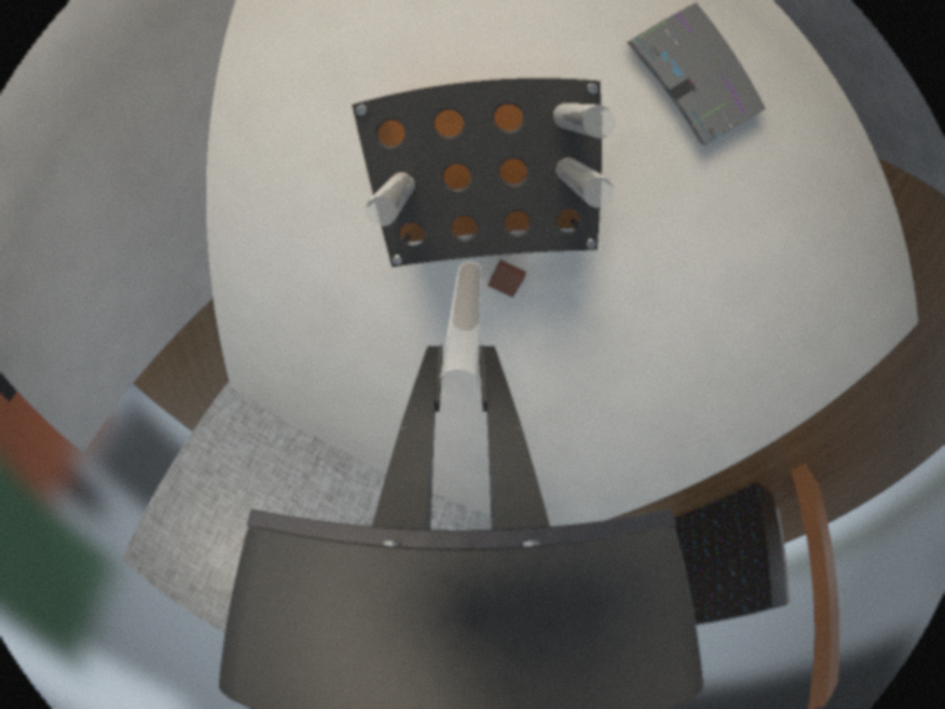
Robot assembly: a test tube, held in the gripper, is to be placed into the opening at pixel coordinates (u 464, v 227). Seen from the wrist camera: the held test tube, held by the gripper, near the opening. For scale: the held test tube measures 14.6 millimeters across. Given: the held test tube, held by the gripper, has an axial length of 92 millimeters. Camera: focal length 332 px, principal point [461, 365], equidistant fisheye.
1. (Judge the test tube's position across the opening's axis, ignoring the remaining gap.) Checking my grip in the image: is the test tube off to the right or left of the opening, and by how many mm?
Right, 4.3 mm
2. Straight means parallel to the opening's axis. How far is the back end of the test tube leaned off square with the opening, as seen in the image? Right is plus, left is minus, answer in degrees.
-3°
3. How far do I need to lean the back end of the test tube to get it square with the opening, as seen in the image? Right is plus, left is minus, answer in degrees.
3°
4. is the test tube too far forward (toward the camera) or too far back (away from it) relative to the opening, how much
too far back, 22.1 mm
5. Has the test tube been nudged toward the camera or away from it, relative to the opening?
Away from it
